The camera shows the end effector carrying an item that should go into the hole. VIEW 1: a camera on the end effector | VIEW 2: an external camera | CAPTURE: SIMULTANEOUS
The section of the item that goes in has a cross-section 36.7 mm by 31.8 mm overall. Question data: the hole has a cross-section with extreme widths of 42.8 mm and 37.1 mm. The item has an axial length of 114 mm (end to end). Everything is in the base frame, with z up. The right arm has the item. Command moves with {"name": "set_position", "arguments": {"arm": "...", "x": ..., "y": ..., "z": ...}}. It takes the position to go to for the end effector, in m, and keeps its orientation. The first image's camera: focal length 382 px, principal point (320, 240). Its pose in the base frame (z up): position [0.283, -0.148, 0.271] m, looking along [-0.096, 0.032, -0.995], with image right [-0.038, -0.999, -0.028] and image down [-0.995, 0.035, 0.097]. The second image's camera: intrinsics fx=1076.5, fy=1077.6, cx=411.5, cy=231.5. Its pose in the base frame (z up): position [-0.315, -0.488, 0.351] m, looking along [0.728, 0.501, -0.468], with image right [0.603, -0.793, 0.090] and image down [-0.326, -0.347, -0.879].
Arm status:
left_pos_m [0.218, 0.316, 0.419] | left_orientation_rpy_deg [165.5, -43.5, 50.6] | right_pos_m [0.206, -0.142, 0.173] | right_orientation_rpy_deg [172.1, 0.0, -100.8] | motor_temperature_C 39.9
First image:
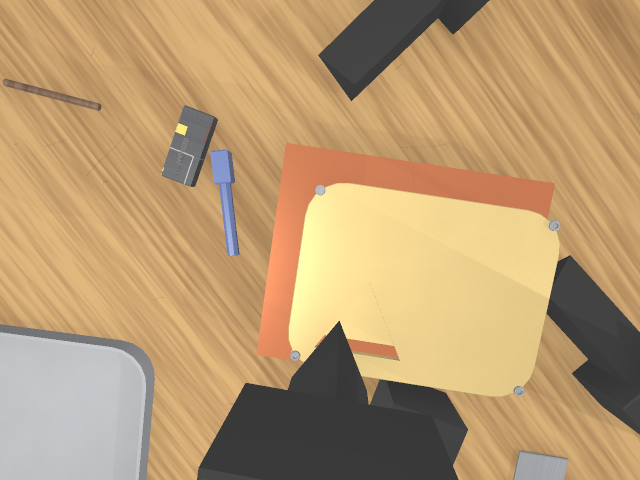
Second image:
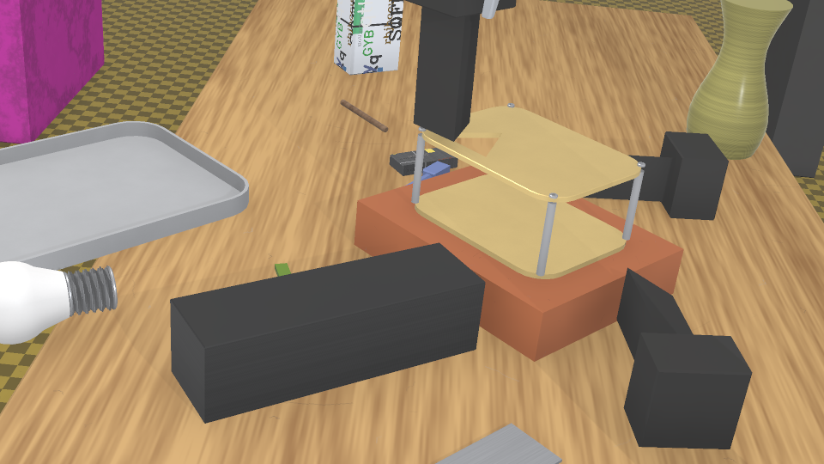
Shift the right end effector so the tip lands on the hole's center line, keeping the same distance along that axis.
{"name": "set_position", "arguments": {"arm": "right", "x": 0.219, "y": -0.157, "z": 0.173}}

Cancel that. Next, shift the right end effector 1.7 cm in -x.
{"name": "set_position", "arguments": {"arm": "right", "x": 0.189, "y": -0.142, "z": 0.173}}
